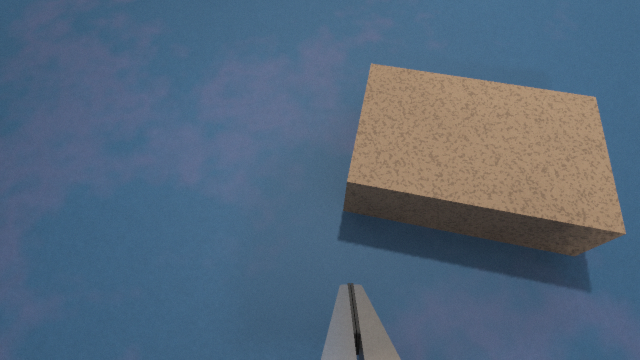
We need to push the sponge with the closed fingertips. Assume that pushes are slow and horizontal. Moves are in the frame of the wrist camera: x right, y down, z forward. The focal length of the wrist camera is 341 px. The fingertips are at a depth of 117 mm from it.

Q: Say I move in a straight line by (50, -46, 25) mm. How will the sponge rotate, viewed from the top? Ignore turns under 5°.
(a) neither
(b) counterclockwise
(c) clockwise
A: a
